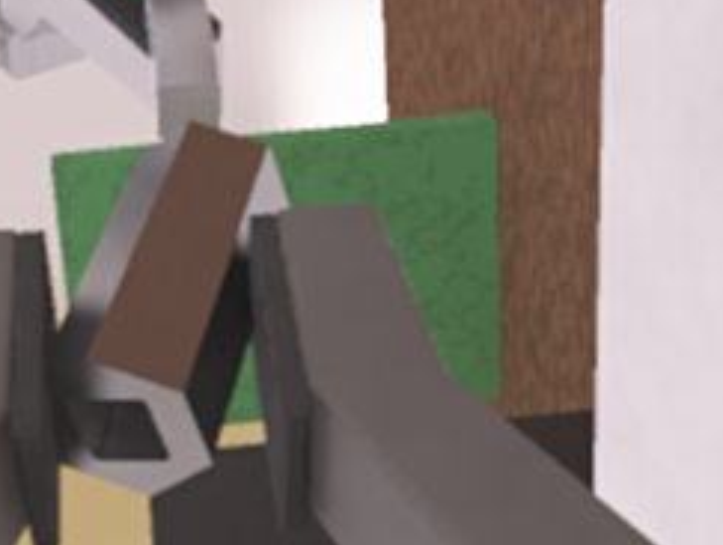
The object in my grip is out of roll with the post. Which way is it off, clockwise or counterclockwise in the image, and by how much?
Counterclockwise, by 17.3°.
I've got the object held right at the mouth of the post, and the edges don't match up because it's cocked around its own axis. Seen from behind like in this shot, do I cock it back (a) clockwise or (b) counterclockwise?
a
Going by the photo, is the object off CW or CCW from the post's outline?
It's off 17.3° CCW.
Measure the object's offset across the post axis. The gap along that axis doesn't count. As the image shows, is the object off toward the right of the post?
Yes
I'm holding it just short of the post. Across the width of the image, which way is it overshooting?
To the right.
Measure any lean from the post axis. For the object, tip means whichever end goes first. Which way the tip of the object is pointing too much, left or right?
It points too much to the right.
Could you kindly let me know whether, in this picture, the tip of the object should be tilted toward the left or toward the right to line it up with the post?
The tip should be tilted toward the left.
